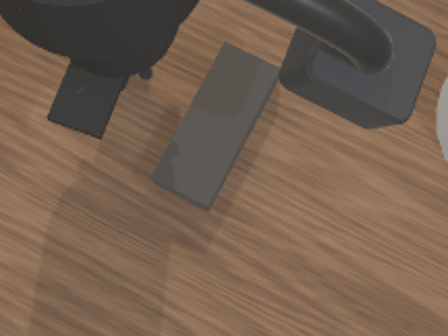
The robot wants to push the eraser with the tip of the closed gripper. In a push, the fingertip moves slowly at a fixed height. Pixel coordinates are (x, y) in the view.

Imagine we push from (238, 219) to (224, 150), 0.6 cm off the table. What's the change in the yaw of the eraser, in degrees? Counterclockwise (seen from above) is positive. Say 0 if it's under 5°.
-11
